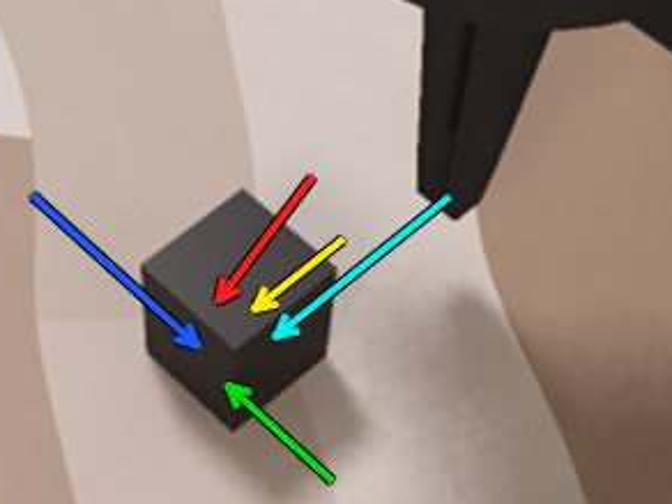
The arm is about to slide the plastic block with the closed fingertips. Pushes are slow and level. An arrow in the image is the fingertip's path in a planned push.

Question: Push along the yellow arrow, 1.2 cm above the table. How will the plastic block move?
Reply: It slides along with almost no turn.
